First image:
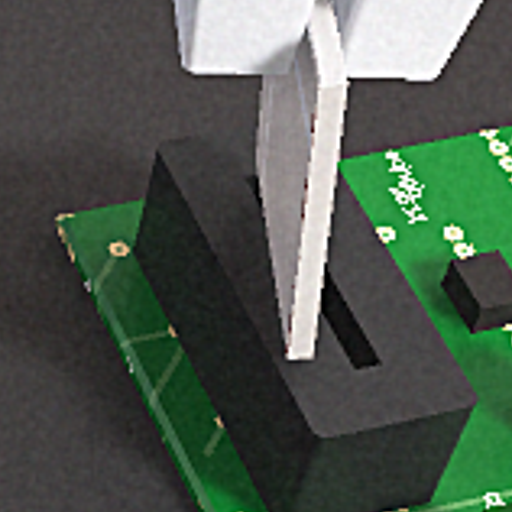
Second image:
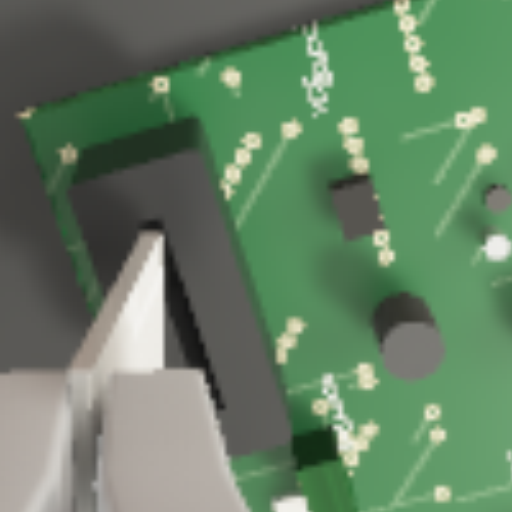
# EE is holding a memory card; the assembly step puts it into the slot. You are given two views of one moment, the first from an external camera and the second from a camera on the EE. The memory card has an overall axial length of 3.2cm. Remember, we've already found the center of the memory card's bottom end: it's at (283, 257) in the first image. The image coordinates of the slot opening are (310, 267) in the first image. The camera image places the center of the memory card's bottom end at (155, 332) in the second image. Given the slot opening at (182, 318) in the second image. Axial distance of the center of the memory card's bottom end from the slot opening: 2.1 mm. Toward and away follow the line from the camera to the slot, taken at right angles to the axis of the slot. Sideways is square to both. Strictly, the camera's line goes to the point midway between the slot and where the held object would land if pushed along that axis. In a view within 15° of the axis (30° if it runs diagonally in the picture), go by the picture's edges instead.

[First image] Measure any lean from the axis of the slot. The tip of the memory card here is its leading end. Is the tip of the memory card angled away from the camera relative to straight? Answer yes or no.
yes
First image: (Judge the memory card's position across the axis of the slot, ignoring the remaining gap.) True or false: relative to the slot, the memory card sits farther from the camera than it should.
False
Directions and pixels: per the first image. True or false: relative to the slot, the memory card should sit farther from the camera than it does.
True
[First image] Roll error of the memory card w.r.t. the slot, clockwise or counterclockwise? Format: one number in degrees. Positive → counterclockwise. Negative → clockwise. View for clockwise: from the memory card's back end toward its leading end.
-17
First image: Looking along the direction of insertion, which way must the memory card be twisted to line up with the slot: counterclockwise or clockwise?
counterclockwise
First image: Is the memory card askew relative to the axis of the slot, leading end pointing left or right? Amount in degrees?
Right, 8°
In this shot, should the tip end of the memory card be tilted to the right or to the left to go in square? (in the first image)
It should be tilted to the left.
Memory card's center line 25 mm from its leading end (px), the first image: (305, 43)
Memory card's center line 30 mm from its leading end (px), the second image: (90, 484)
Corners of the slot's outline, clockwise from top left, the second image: (138, 223), (160, 217), (225, 408), (204, 414)
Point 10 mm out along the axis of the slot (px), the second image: (181, 358)
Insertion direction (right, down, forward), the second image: [0.00, -0.26, 0.97]
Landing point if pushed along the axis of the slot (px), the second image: (155, 324)
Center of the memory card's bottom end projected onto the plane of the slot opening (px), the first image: (277, 273)
